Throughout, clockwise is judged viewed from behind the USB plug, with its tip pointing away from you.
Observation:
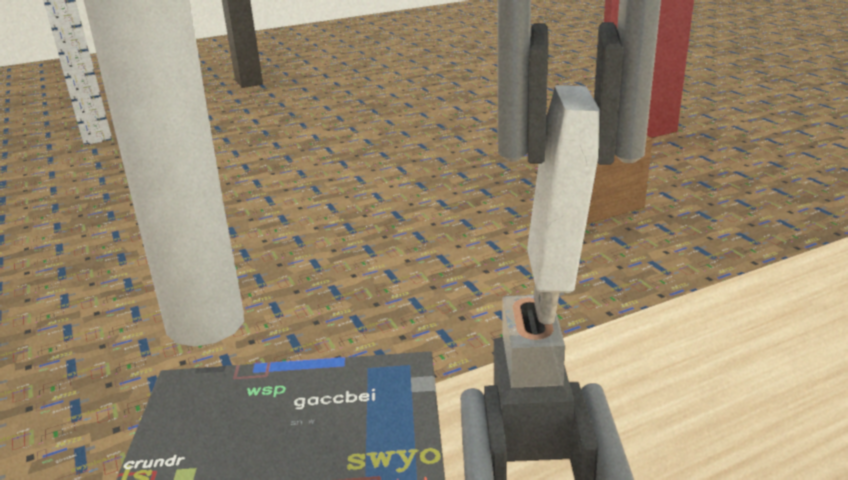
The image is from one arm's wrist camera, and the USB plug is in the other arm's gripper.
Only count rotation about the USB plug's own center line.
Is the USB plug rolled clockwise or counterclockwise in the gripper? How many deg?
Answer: Counterclockwise, 8 degrees
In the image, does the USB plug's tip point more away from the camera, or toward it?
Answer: Away
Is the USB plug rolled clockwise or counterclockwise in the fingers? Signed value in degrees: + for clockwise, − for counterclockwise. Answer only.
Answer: -8
